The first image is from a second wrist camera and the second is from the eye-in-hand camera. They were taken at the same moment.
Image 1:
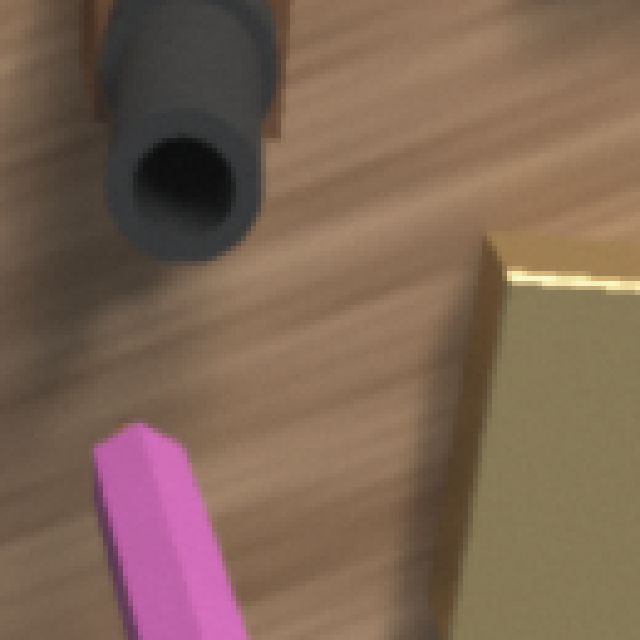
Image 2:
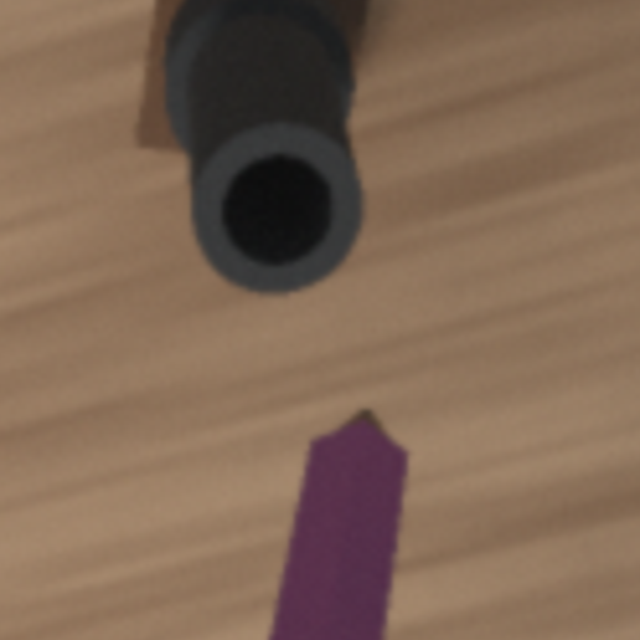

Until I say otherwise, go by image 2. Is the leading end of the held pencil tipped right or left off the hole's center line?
right

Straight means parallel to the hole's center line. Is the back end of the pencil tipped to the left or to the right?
left

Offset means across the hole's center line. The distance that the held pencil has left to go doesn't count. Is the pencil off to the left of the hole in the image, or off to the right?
It's off to the right.

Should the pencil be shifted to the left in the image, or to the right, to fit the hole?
It should be shifted to the left.
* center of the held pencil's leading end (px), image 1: (124, 425)
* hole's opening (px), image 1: (184, 187)
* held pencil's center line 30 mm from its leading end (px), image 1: (169, 581)
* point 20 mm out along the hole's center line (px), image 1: (180, 259)
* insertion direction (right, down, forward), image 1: [-0.05, -0.54, 0.84]
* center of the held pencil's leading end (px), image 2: (366, 413)
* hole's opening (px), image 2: (277, 210)
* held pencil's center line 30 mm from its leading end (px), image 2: (332, 607)
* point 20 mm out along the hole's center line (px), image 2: (288, 284)
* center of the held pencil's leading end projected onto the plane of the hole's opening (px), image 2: (322, 193)
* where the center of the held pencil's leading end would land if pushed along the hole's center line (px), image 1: (144, 204)
